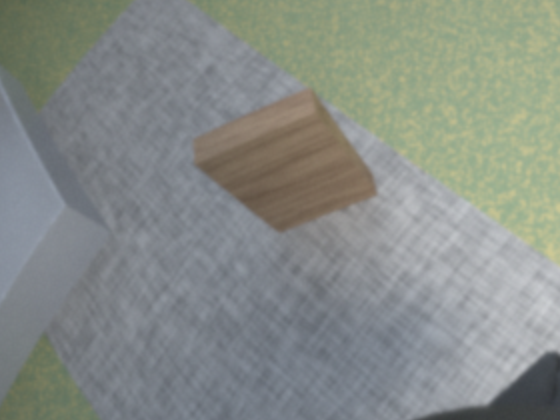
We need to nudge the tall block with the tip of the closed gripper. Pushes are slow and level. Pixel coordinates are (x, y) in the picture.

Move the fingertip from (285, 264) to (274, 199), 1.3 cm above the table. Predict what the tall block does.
It slides, and turns clockwise by about 25° (seen from above).

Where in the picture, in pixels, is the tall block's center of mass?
(291, 169)

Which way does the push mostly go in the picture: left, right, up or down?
up
